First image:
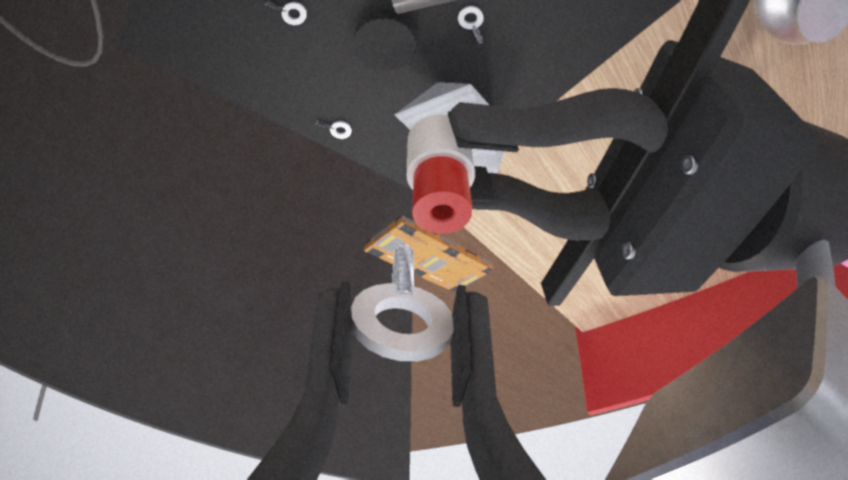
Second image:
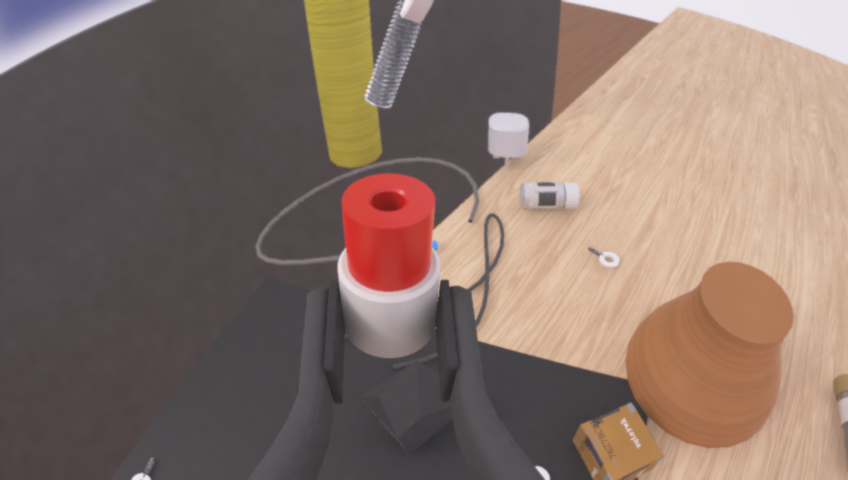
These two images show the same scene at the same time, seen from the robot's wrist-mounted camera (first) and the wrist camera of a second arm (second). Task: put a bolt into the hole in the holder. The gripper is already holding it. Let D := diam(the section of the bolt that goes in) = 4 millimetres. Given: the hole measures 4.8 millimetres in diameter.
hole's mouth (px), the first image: (442, 213)
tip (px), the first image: (404, 252)
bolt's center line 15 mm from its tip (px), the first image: (402, 299)
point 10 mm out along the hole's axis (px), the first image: (444, 249)
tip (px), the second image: (377, 102)
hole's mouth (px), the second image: (388, 199)
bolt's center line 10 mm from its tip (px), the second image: (401, 35)
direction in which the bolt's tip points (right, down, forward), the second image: [-0.34, 0.76, 0.56]
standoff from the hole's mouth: 10.9 mm
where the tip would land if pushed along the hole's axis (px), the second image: (378, 168)
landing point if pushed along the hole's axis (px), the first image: (405, 213)

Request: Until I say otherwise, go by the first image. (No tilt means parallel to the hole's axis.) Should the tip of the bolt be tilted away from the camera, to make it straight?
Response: No

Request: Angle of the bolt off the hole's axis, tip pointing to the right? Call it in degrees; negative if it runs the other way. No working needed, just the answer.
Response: -1

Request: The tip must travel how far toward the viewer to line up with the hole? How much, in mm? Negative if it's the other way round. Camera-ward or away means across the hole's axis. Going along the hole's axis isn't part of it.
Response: -0.2

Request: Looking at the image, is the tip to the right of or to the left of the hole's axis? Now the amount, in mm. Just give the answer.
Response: left, 7.9 mm
